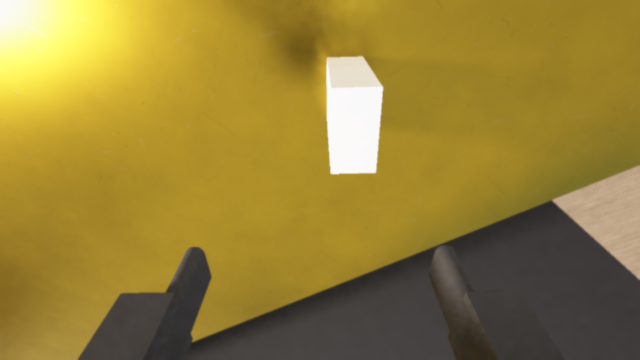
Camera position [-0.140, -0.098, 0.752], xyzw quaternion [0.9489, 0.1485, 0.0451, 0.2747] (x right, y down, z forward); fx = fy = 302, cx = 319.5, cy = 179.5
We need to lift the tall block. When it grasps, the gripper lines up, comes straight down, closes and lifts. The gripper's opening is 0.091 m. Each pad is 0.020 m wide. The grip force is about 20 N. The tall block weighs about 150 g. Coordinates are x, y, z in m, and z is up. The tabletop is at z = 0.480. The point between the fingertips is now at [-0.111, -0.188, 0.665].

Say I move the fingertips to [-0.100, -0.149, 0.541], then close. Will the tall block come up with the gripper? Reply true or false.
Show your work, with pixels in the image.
Open fingertips: [286, 93] and [416, 93]
Their height above the table: 0.061 m
Way in: clear.
The fingers overlap it by 0.033 m from their tips.
Width at the pads: 0.030 m
Once gripped, the pads press on it head-on.
Weight: about 150 g
Center of mass: [348, 108], 0.016 m horizontally from the middle of where it's gripped
The pads can hold that.
Answer: true

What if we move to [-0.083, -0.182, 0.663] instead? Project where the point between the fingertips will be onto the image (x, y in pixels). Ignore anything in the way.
[385, 262]

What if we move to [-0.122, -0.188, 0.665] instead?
[292, 254]
